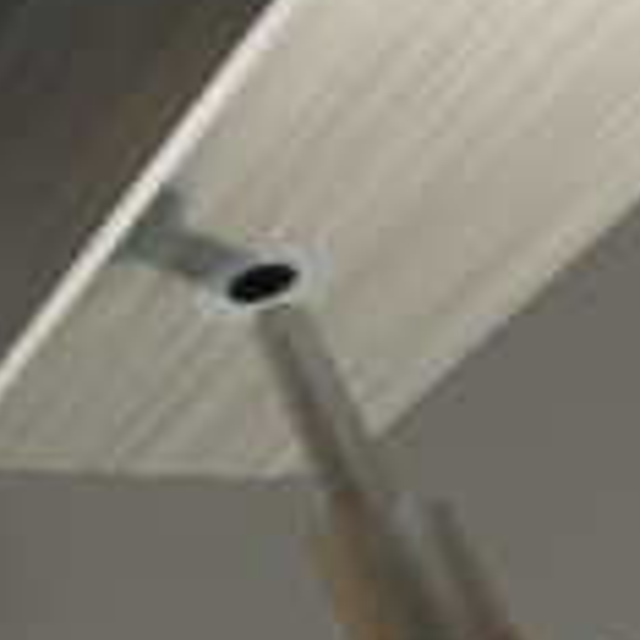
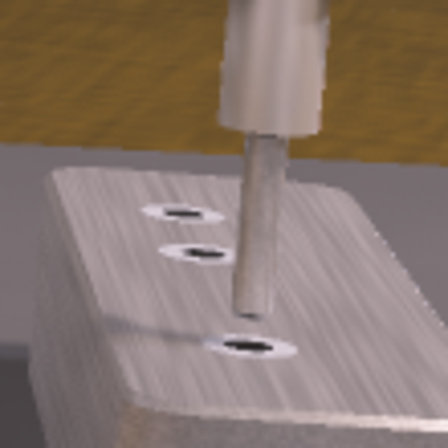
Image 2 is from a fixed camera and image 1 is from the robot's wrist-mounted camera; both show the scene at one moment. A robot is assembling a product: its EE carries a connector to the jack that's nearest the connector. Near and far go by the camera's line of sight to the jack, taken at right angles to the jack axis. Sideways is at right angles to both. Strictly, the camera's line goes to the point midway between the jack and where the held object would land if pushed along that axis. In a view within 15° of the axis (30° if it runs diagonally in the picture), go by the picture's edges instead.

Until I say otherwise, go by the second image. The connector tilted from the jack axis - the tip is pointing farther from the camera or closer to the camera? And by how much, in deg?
0°
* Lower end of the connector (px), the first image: [276, 314]
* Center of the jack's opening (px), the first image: [262, 283]
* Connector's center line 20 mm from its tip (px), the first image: [390, 560]
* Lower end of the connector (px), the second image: [250, 316]
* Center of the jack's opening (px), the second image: [248, 346]
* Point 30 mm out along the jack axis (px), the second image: [277, 28]
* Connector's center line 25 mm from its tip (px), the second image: [275, 51]
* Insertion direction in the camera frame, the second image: [-0.10, 0.96, 0.27]
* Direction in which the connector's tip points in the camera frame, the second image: [-0.10, 0.96, 0.26]
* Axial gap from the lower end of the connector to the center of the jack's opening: 2.9 mm
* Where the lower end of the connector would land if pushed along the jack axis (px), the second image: [247, 346]
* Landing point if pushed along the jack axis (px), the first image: [261, 282]
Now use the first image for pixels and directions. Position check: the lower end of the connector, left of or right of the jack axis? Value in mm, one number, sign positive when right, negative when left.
0.0
